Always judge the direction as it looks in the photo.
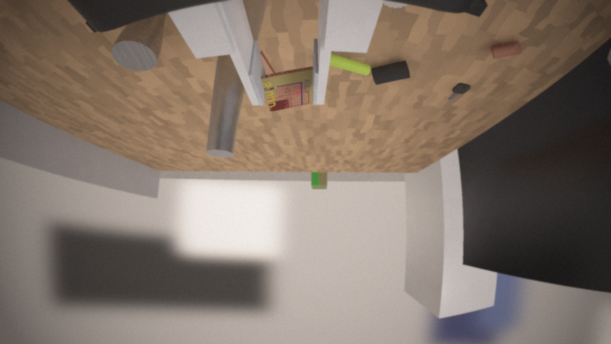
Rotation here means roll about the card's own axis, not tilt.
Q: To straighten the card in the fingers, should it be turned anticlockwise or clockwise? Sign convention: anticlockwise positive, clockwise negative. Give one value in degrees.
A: -12

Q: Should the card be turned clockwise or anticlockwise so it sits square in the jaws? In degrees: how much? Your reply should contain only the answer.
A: 12 degrees clockwise
